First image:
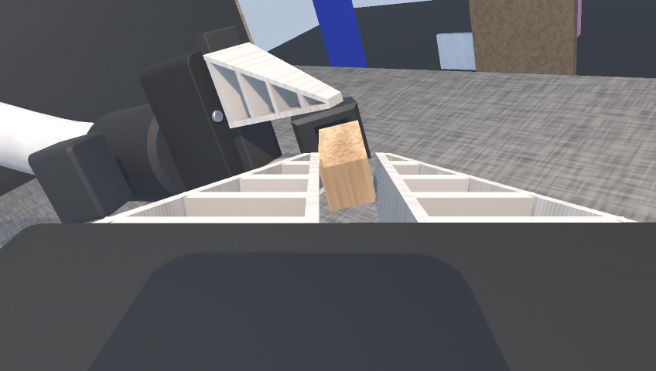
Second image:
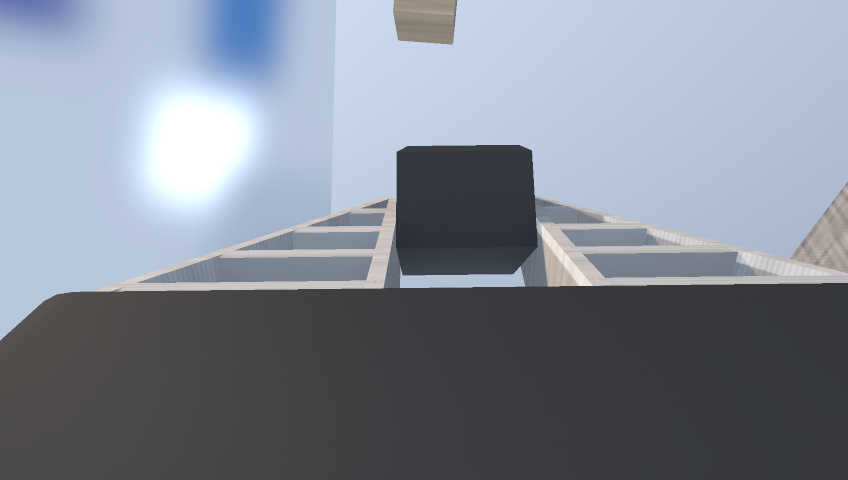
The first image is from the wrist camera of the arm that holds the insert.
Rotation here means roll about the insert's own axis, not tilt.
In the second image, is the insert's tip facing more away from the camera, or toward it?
toward
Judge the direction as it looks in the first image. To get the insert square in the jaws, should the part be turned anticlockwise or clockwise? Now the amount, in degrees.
clockwise, 14.4 degrees
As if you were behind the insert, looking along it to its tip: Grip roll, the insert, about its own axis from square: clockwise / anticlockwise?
anticlockwise
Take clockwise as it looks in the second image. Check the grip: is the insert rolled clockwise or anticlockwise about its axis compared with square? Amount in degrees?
clockwise, 14.4 degrees
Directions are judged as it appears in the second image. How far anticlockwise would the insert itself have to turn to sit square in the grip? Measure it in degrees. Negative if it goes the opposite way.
+14.4
